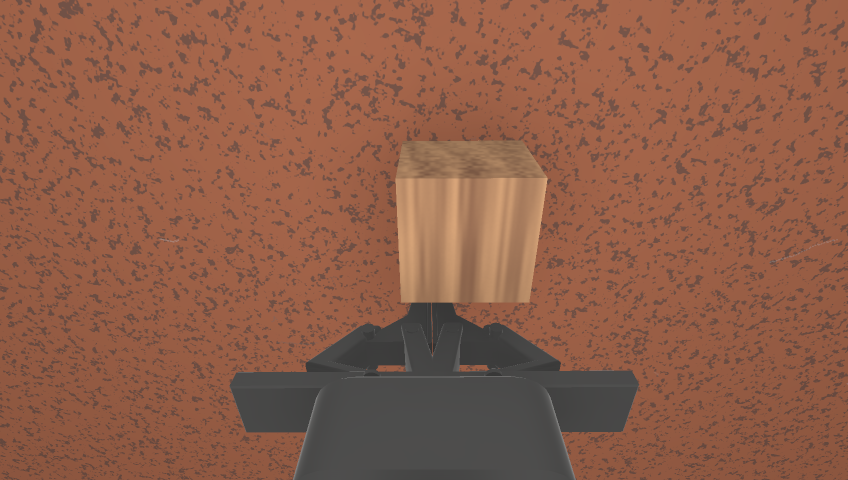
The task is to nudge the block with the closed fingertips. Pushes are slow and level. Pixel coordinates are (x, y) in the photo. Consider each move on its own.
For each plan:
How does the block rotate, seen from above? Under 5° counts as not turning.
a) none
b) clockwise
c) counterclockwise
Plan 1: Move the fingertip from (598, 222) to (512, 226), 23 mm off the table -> a
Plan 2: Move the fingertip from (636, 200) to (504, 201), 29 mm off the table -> c
